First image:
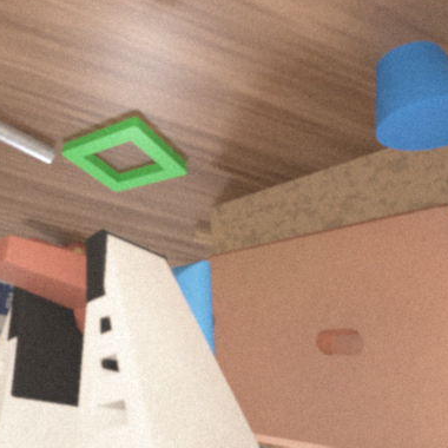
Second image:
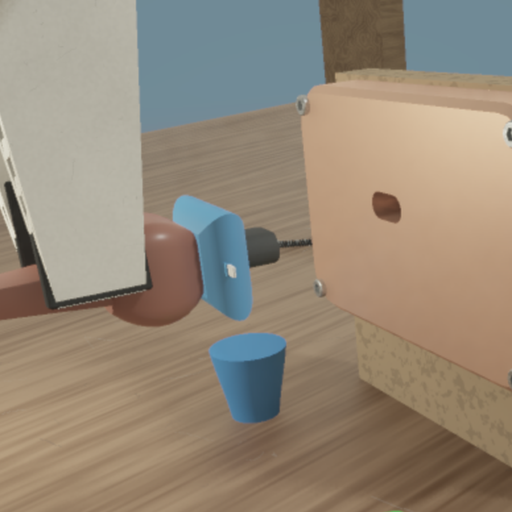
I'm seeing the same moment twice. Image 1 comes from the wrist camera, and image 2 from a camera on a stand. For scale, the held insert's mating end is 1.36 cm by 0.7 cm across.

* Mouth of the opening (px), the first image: [338, 342]
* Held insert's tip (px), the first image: [195, 322]
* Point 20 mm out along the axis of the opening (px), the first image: [299, 327]
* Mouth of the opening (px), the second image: [386, 207]
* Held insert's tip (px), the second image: [268, 244]
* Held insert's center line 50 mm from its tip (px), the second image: [37, 289]
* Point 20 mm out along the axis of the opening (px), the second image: [317, 221]
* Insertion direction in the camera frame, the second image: [0.87, -0.25, 0.43]
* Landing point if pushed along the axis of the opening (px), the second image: [425, 209]
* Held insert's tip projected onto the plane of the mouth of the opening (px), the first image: [284, 350]
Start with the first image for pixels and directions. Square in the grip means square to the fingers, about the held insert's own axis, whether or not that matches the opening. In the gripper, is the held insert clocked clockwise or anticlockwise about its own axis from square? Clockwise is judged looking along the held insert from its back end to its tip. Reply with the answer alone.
Clockwise
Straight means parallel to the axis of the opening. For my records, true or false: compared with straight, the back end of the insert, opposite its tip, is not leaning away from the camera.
True
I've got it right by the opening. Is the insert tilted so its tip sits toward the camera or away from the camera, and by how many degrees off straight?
Tip away from the camera, 4°
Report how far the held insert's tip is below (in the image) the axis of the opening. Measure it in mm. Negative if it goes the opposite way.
8
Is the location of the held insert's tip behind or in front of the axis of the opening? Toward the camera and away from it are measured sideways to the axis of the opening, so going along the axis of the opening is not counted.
Behind
